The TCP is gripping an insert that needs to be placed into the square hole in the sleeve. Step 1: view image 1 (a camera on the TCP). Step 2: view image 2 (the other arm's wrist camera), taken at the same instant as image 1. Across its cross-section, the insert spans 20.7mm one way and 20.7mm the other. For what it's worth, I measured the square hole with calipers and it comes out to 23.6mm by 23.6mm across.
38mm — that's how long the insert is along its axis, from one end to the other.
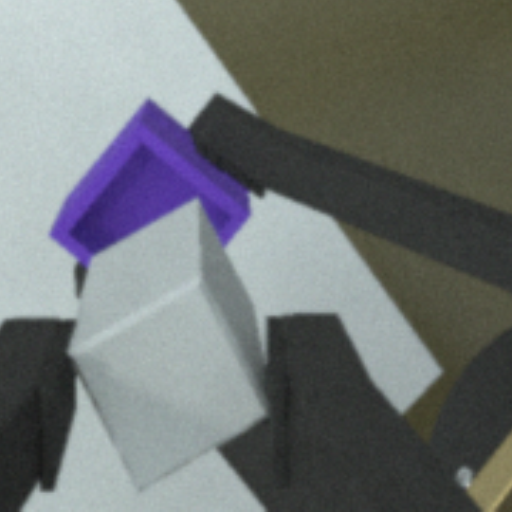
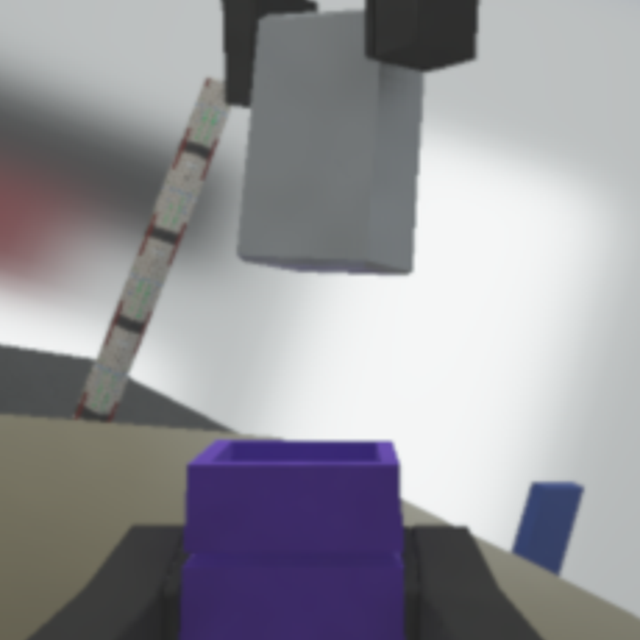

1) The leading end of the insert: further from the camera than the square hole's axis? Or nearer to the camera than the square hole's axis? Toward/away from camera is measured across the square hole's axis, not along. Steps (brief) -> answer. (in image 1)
Image 1: tip at (173, 279), square hole at (149, 225)
Image 2: tip at (328, 270), square hole at (300, 450)
Let g be the gap along the axis, d the offset away from image 1's camera, and s the offset to the right in image 1
s ≈ 5.9 mm
In image 1 it looks 7.9 mm out along the axis: 0.35 g + 0.94 d - 0.04 s = 7.9
In image 2 it looks 25.8 mm out along the axis: 0.99 g - 0.06 d - 0.11 s = 25.8
Solving: g = 26.6 mm, d = -1.3 mm
Answer: Nearer
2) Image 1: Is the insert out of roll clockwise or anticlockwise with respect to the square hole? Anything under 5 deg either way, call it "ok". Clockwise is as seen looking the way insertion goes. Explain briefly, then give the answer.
Across its tip, its midline runs from (124, 307) to (220, 252)
Matched to the square hole, that would run from (138, 323) to (207, 236)
So it's rolled about 22° clockwise
Answer: Clockwise
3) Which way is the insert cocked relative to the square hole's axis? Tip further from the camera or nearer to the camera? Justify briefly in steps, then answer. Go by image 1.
Tip at (173, 279)
30 mm back along its center line: (170, 357)
If it were straight, that would be at (162, 370)
The difference has a component of 13.4 px nearer to the camera
At about 7.14 px/mm, that's 13.4 / 7.14 = 1.9 mm
Its tail end leans asin(1.9 / 30) = 4° that way, so its tip points further from the camera
Answer: Further
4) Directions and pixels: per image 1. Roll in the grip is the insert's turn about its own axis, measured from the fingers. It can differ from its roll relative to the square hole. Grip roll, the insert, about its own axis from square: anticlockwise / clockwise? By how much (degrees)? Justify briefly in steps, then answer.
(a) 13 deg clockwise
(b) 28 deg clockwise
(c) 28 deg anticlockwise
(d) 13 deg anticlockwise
Across its tip, its midline runs from (124, 307) to (220, 252)
Square in the fingers, that would run from (118, 281) to (227, 278)
So it's rolled about 28° anticlockwise
Answer: c
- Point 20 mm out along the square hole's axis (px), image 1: (141, 266)
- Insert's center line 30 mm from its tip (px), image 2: (342, 80)
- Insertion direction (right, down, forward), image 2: [0.00, 0.97, -0.24]
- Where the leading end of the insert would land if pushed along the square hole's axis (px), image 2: (326, 454)
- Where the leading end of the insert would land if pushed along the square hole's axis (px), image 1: (179, 223)
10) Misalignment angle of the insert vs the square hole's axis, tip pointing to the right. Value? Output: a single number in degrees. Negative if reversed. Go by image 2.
-4
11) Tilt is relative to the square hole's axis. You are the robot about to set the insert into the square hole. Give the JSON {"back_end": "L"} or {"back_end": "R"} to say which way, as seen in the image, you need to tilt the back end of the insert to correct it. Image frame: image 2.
{"back_end": "L"}
